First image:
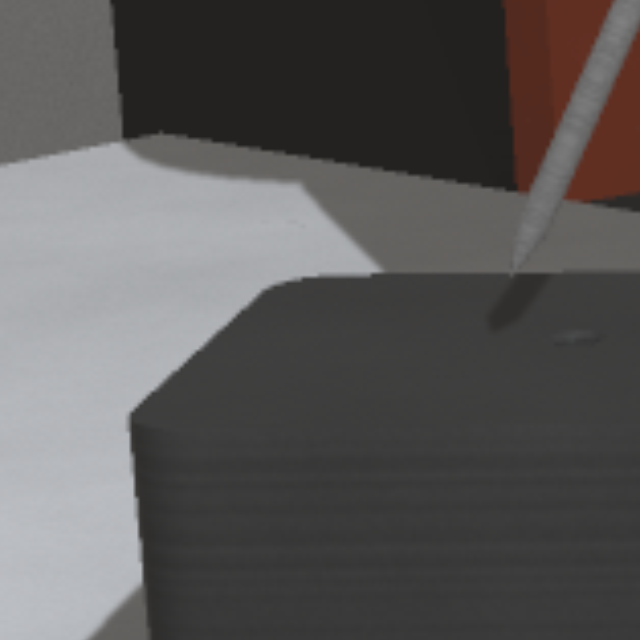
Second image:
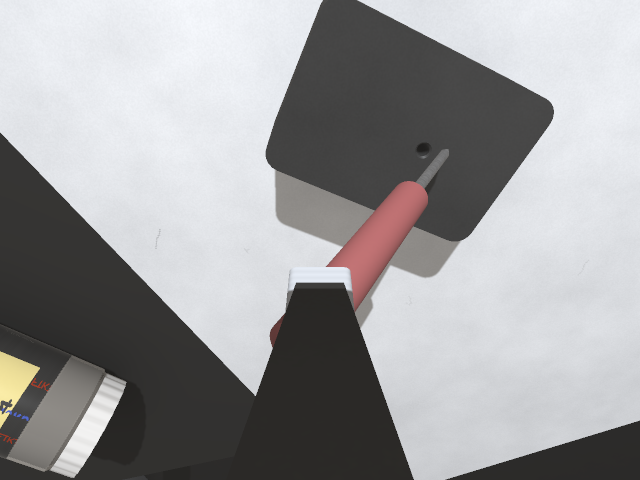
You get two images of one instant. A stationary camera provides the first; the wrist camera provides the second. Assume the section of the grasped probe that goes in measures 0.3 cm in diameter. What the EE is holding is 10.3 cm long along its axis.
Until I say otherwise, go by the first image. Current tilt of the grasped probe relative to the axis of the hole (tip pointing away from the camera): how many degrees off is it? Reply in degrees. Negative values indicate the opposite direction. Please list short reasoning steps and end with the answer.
If it were straight, the grasped probe would be seen about 77° from end-on
It's seen about 85° from end-on
Its tail end leans 85 - 77 = 8° farther from the camera, so its tip points closer to the camera
Final answer: -8

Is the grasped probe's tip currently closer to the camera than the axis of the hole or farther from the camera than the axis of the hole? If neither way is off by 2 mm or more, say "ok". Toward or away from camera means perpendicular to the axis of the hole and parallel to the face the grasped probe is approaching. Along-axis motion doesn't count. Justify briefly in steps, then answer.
The first image: tip at [511, 274], hole at [575, 338]
The second image: tip at [447, 149], hole at [423, 150]
Let g be the gap along the axis, d the offset away from the first image's camera, and s the offset to the right in the first image
s ≈ -5.5 mm
In the first image it looks 6.3 mm out along the axis: 0.97 g + 0.24 d = 6.3
In the second image it looks 6.8 mm across the axis (right is positive): -0.73 d - 0.68 s = 6.8
Solving: g = 7.5 mm, d = -4.2 mm
Final answer: Closer
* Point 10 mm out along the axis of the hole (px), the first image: [568, 235]
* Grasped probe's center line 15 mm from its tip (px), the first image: [576, 128]
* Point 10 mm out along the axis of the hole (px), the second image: [429, 160]
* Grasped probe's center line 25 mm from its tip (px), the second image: [427, 176]
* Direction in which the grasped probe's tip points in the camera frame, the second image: [0.46, -0.47, 0.75]
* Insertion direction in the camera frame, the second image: [0.00, -0.52, 0.86]
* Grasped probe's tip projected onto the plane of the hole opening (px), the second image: [442, 142]
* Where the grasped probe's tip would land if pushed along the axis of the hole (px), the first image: [516, 352]
